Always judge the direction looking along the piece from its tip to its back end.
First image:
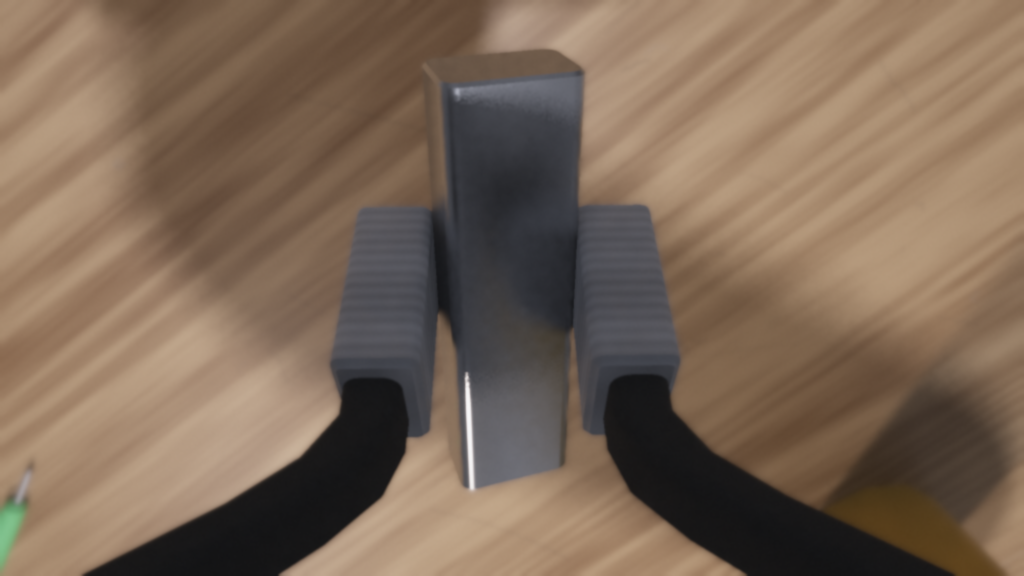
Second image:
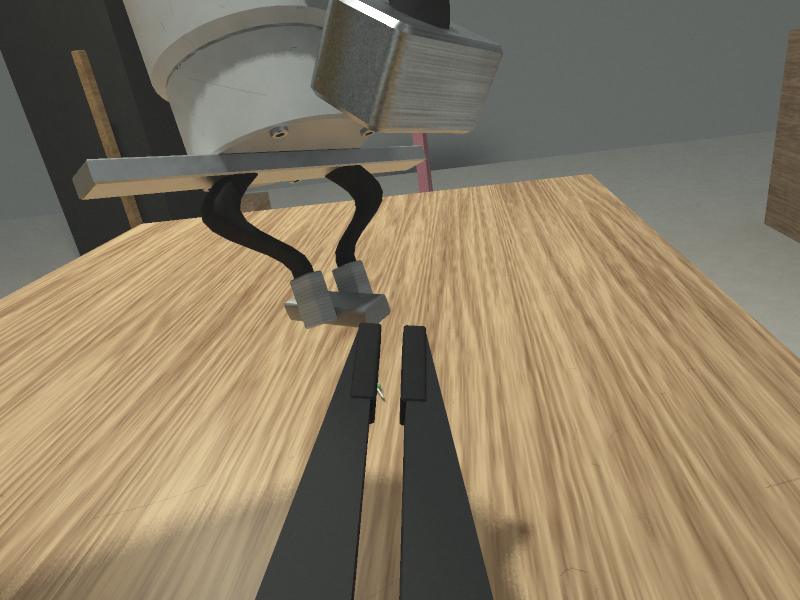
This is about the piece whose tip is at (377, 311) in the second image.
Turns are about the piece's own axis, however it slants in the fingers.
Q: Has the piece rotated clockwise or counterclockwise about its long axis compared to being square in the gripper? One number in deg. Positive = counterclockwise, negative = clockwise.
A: 17
